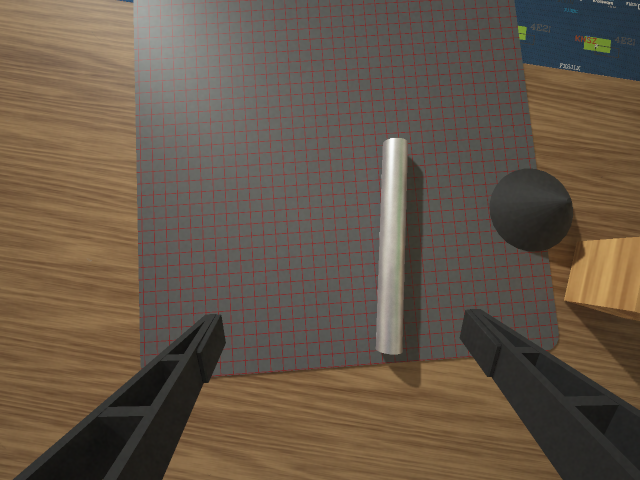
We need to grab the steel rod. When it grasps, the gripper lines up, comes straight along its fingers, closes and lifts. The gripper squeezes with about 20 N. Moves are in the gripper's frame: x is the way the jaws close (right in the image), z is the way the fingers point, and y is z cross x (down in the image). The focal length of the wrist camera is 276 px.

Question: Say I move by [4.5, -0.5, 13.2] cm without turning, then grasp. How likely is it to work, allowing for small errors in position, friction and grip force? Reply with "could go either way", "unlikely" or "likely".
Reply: likely

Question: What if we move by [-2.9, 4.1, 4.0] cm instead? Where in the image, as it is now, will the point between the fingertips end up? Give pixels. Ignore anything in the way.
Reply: [285, 340]

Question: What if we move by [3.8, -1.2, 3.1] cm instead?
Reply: [414, 264]

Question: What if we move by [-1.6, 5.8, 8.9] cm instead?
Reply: [311, 315]

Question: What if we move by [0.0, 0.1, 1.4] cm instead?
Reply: [340, 308]
